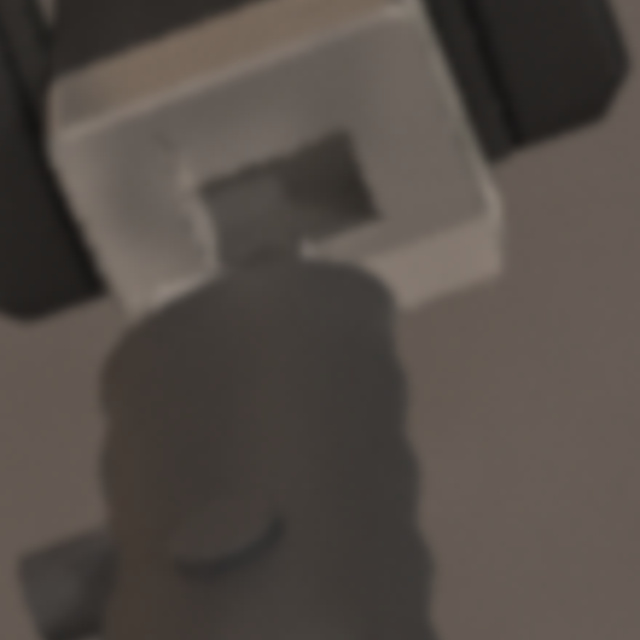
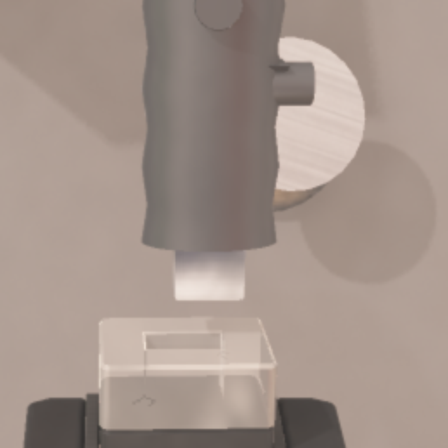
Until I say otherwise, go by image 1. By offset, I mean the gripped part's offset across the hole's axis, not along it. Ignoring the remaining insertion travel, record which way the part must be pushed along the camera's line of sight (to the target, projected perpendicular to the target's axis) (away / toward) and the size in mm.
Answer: Toward, 2.2 mm
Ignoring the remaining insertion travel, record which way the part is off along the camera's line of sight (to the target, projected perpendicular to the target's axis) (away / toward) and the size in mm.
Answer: Away, 2.2 mm
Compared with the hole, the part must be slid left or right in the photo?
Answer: Right
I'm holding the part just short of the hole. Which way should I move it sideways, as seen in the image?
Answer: Right.
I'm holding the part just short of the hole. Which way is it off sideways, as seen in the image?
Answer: Left.
